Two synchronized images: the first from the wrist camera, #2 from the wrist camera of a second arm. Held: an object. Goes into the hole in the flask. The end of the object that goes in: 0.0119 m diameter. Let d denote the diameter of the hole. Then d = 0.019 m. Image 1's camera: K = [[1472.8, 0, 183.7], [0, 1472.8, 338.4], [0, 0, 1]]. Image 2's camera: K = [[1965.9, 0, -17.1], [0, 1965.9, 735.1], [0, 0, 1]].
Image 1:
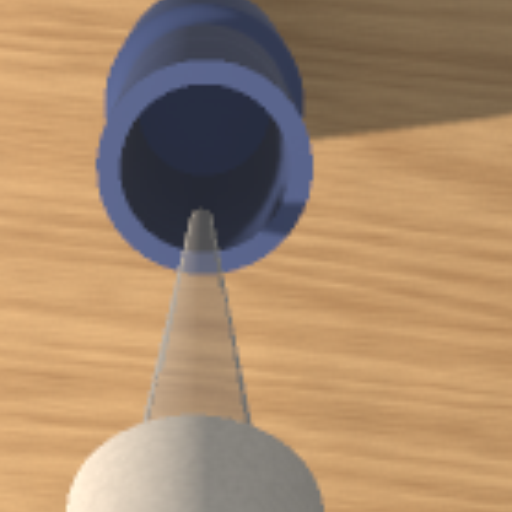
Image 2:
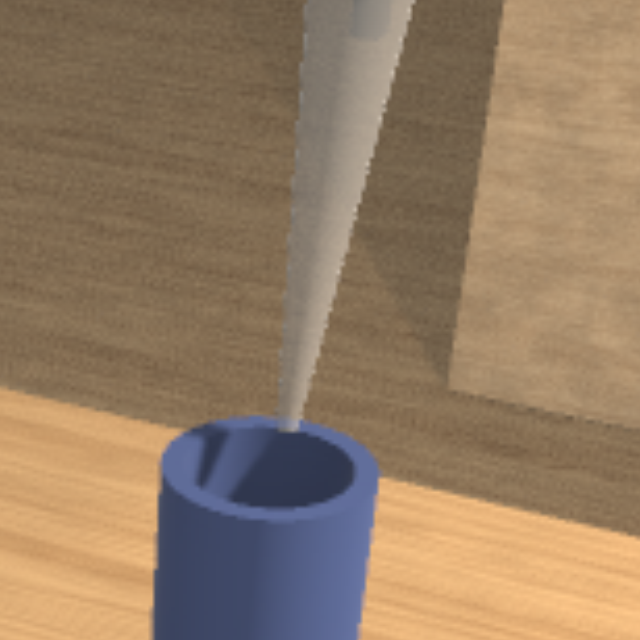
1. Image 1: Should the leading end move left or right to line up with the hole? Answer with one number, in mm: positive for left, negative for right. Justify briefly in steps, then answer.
Leading end at (201, 218), hole at (204, 169)
Gap along the axis ≈ 2.1 mm
Pushed straight in, it lands at (201, 214)
Its miss has a component of 2.9 px left
Scale that way ≈ 8.92 px/mm
Offset = 2.9 / 8.92 = 0.3 mm
Answer: -0.3
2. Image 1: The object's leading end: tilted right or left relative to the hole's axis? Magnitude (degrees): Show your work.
Leading end at (201, 218)
50 mm back along its center line: (195, 505)
If it were straight, that would be at (200, 345)
The difference has a component of 5.1 px left
At about 12.38 px/mm, that's 5.1 / 12.38 = 0.4 mm
Its tail end leans asin(0.4 / 50) = 0° that way
Answer: 0°
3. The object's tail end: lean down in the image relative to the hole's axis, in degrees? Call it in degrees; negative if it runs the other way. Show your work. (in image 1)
Leading end at (201, 218)
50 mm back along its center line: (195, 505)
If it were straight, that would be at (200, 345)
The difference has a component of 168.1 px down in the image
At about 11.68 px/mm, that's 168.1 / 11.68 = 14.4 mm
Its tail end leans asin(14.4 / 50) = 17° that way, so its leading end points up in the image
Answer: +17
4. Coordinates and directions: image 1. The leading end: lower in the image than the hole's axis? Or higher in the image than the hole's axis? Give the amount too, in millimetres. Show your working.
Leading end at (201, 218), hole at (204, 169)
Gap along the axis ≈ 2.1 mm
Pushed straight in, it lands at (201, 214)
Its miss has a component of 45.2 px down in the image
Scale that way ≈ 8.81 px/mm
Offset = 45.2 / 8.81 = 5.1 mm
Answer: 5.1 mm lower
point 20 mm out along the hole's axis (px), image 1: (204, 203)
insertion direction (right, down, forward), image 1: [0.01, -0.28, 0.96]
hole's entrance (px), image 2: (269, 466)
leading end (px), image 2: (286, 430)
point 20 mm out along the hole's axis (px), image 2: (285, 298)
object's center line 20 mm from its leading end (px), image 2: (317, 250)
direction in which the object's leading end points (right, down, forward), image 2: [-0.11, 0.93, 0.35]
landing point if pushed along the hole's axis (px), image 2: (284, 446)
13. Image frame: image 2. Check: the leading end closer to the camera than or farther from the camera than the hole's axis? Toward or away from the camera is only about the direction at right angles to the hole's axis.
farther
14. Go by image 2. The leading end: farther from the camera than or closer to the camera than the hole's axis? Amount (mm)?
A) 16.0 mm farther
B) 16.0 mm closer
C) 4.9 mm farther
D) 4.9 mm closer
C
